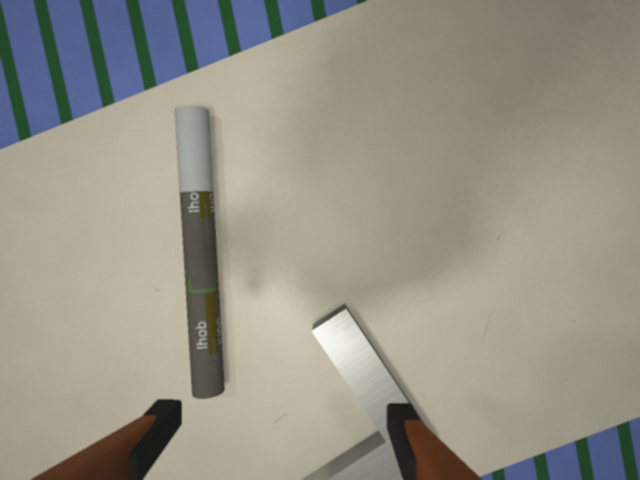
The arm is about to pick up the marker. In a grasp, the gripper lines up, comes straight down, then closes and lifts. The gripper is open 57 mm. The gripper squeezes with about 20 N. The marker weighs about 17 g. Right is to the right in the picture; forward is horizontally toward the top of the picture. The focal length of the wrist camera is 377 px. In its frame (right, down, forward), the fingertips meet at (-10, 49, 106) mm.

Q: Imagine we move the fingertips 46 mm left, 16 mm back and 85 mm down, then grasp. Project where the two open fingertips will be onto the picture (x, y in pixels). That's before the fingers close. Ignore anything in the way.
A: (154, 359) and (266, 361)

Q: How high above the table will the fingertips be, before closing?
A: 6 mm

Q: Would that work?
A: Yes.
